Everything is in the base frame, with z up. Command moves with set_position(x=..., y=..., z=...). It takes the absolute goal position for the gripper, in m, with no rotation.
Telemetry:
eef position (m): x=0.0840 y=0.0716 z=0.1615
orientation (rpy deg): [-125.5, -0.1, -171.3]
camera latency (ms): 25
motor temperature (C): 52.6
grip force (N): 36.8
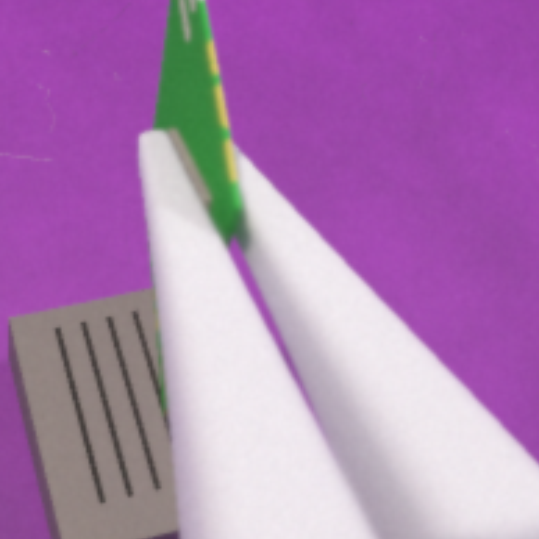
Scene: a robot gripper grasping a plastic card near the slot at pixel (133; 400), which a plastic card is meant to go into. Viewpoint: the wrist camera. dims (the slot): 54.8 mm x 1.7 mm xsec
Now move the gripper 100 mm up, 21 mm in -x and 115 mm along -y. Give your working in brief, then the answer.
Now at x=0.0840 y=0.0716 z=0.1615
Move by x=-0.0210 y=-0.1150 z=0.1000
x: 0.0840 - 0.0210 = 0.0630
y: 0.0716 - 0.1150 = -0.0434
z: 0.1615 + 0.1000 = 0.2615
Answer: set_position(x=0.0630, y=-0.0434, z=0.2615)
